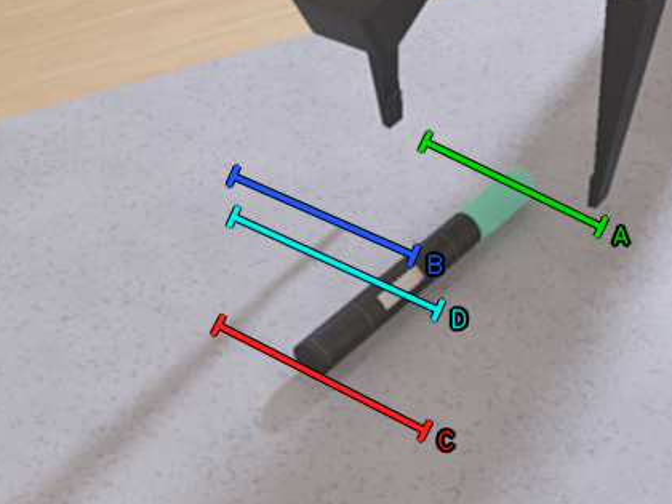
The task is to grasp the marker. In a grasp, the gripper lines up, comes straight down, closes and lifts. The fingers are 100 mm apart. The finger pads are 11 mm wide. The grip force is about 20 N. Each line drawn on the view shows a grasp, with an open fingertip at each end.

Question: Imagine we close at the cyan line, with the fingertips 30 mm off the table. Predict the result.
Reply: The fingers miss it, and close on air.
